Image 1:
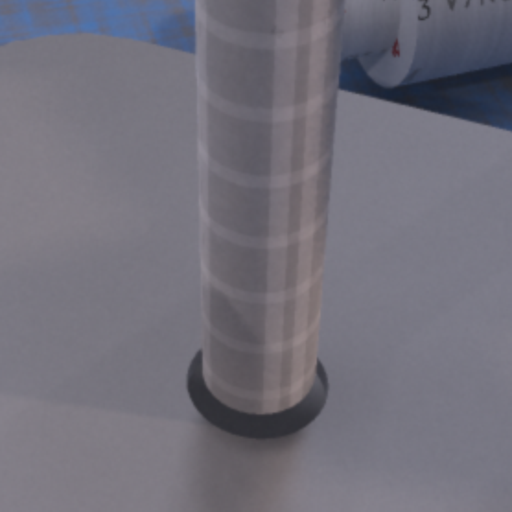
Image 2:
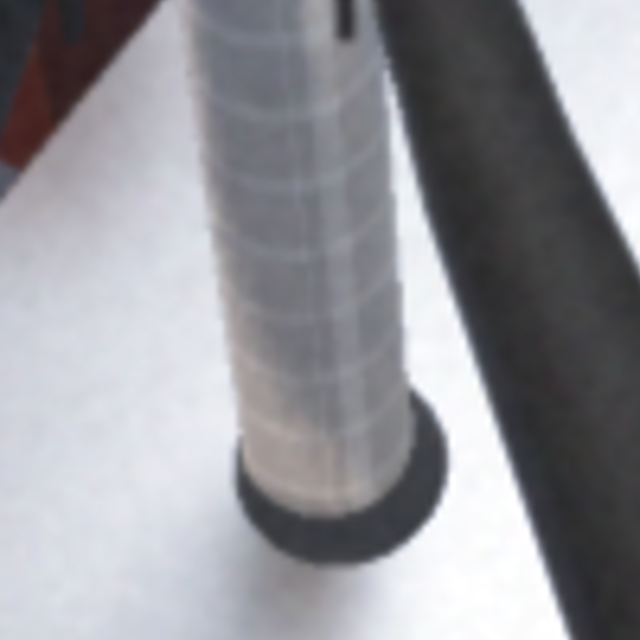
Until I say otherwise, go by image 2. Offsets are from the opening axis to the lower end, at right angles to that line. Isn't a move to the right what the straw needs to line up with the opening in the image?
Yes
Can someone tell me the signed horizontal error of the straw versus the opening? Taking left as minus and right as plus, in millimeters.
-0.8 mm
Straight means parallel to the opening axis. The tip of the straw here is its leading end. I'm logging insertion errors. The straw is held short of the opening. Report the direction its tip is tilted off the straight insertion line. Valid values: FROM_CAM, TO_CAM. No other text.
TO_CAM
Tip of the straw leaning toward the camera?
Yes
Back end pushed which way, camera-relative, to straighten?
Toward the camera.
